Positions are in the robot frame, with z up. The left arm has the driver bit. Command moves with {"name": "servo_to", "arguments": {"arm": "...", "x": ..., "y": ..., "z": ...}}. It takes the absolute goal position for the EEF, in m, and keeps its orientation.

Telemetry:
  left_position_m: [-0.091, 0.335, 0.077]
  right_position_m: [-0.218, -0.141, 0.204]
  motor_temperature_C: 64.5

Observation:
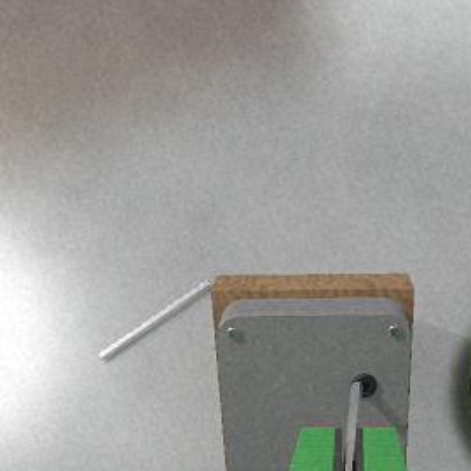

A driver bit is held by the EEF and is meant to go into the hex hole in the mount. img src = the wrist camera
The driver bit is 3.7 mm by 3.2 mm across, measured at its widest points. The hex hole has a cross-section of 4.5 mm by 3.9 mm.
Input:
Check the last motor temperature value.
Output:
64.5 C
